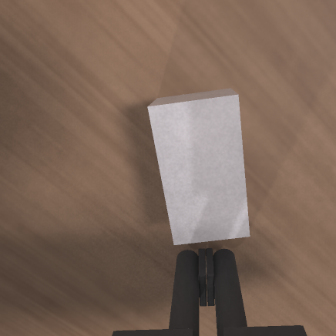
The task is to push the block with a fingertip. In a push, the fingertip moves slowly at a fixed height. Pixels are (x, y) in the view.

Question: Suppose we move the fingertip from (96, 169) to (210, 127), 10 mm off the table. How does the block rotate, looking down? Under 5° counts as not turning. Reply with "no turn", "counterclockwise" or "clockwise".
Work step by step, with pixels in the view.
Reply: In the view, it goes mostly right.
The center of mass is at (202, 165).
The push's line passes above the center of mass.
Pushing right, above the center of mass, turns it clockwise.
Answer: clockwise
